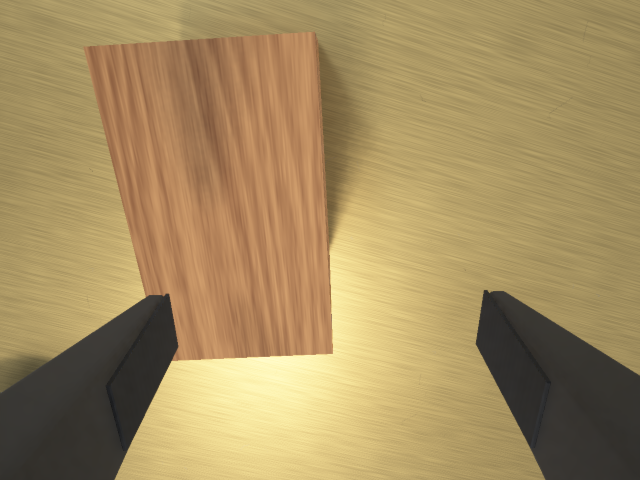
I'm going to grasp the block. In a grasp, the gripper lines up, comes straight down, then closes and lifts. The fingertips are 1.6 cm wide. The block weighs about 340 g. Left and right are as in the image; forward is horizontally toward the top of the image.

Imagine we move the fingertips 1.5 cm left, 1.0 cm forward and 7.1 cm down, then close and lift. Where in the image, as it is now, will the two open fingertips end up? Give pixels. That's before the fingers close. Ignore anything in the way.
(190, 198) and (386, 196)

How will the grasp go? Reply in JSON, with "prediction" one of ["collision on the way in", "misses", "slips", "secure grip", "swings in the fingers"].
{"prediction": "collision on the way in"}
